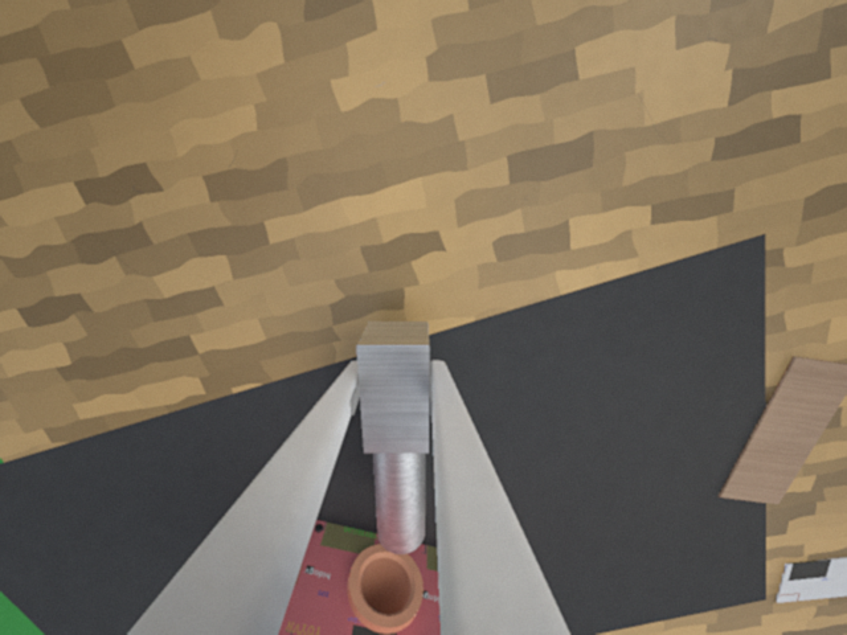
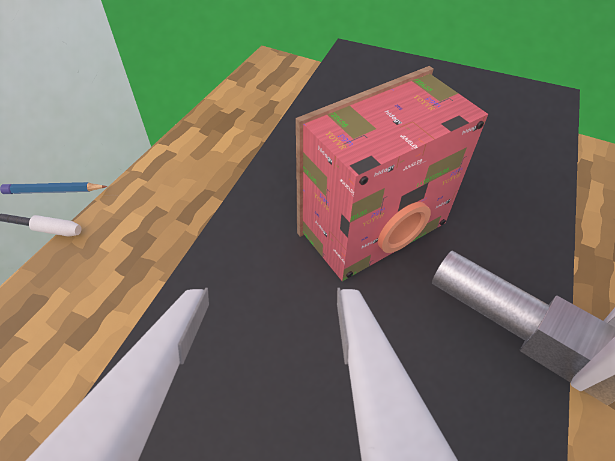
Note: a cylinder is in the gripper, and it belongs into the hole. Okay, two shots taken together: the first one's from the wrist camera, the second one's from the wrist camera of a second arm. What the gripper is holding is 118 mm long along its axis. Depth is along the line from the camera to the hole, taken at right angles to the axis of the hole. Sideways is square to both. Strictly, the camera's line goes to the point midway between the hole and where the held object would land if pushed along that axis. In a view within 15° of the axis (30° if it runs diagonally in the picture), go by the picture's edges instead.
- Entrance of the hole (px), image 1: (387, 581)
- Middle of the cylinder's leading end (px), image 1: (401, 530)
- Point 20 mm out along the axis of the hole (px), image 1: (396, 557)
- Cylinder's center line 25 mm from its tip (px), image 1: (400, 495)
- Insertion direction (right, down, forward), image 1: [-0.30, 0.91, 0.29]
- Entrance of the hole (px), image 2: (406, 230)
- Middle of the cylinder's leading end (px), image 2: (442, 267)
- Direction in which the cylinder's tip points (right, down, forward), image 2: [-0.77, -0.49, 0.41]
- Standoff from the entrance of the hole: 35 mm
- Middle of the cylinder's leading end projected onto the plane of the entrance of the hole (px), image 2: (407, 232)
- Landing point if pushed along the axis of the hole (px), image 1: (384, 574)
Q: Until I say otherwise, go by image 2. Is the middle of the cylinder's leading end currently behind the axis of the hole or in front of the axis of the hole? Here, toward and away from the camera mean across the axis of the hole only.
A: Behind
